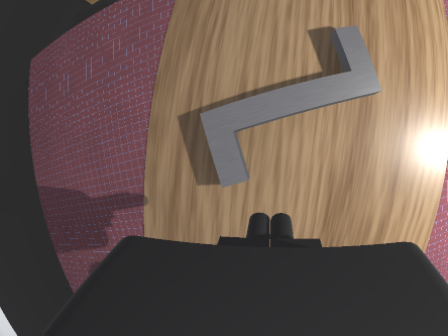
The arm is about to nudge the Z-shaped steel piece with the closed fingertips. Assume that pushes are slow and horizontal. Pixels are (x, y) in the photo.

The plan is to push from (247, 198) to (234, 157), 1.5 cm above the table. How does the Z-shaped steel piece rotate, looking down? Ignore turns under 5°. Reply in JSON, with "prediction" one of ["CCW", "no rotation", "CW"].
{"prediction": "CW"}

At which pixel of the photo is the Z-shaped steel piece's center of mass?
(293, 100)

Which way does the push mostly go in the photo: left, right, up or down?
up
